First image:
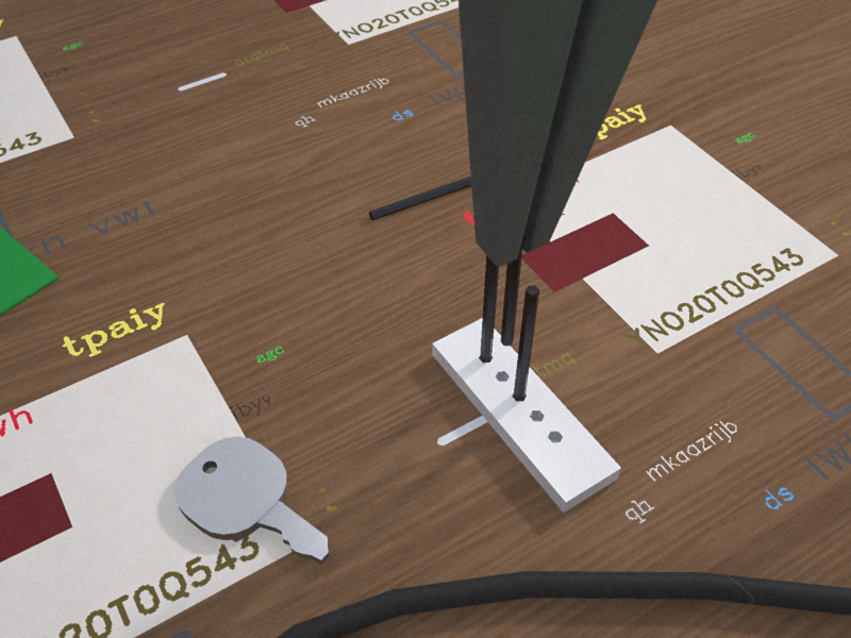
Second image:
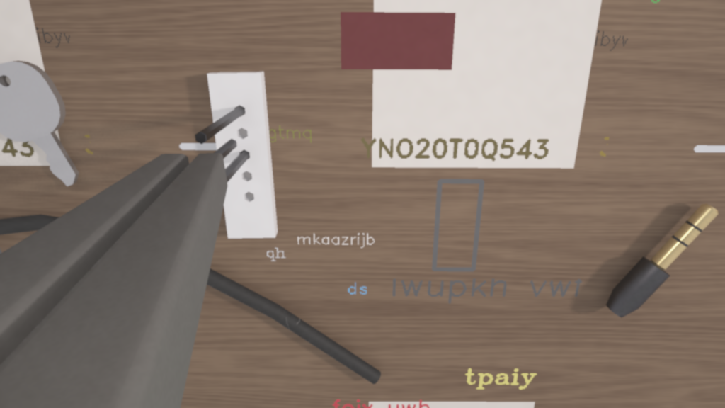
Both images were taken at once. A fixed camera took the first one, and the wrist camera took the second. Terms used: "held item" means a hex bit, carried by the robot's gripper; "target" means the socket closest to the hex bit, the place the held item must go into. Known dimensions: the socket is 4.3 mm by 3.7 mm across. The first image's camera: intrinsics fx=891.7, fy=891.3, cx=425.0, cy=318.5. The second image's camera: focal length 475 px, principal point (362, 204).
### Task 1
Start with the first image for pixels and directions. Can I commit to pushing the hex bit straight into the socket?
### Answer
Yes. It's lined up and straight, so guide it straight in.
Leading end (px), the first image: (506, 342)
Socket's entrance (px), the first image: (502, 376)
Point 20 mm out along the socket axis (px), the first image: (506, 332)
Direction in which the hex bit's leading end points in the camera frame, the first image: [0.01, 0.65, 0.76]
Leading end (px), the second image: (232, 143)
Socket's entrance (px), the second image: (242, 133)
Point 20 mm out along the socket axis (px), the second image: (227, 146)
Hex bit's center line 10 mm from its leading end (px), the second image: (224, 150)
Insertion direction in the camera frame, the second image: [0.00, -0.35, 0.94]
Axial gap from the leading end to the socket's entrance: 16 mm
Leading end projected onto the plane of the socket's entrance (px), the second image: (243, 133)
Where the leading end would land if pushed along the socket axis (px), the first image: (503, 376)
